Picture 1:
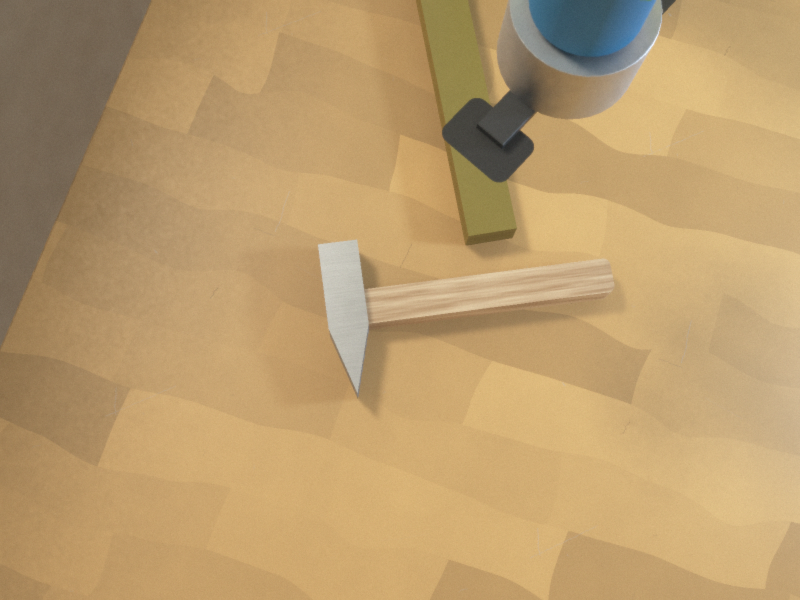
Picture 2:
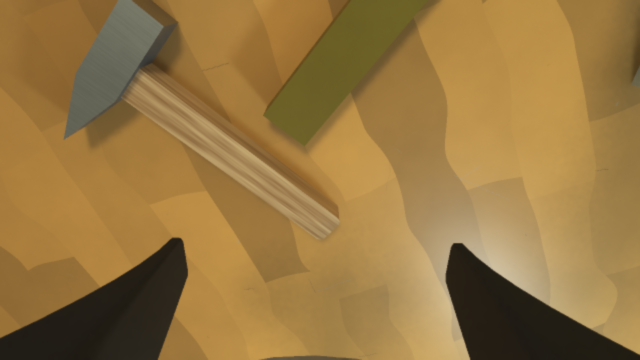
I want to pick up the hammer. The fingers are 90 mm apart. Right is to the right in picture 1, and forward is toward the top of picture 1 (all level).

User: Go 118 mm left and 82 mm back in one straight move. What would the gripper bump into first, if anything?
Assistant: Nothing
